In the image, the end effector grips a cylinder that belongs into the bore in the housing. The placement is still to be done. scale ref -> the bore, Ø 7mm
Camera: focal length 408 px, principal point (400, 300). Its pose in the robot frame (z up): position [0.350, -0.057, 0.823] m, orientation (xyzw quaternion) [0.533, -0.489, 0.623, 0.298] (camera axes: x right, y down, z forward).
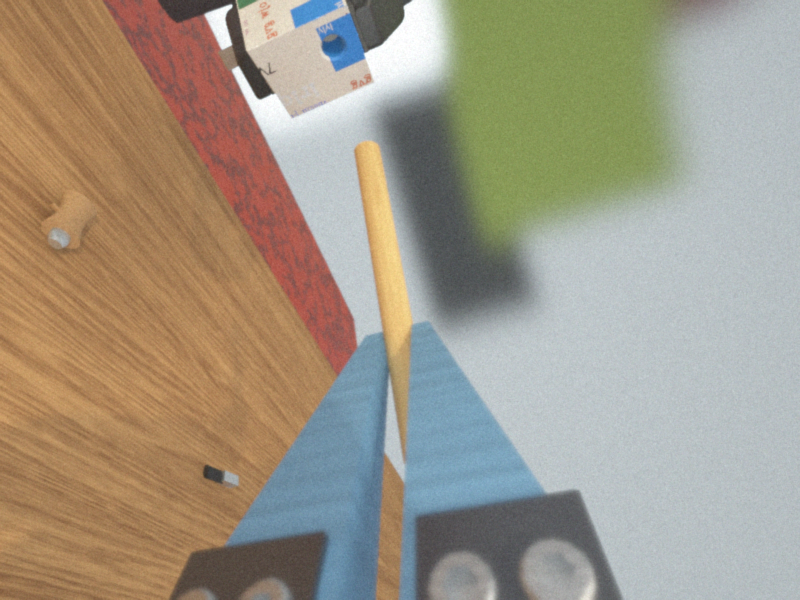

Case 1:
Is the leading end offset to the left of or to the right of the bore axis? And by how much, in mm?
0.0 mm

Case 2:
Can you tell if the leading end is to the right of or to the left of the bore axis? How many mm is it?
0.0 mm

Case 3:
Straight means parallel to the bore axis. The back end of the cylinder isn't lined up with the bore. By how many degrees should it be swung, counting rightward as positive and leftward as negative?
+6°

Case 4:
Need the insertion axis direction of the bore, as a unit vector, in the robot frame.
[1.00, 0.00, -0.02]

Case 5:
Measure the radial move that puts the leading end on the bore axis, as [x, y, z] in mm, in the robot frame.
[0.0, 0.1, 0.0]
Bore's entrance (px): (333, 47)
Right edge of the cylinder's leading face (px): (379, 147)
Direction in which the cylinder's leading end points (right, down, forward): [-0.17, -0.91, 0.38]
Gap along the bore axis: 40.8 mm
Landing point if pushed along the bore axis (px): (333, 48)
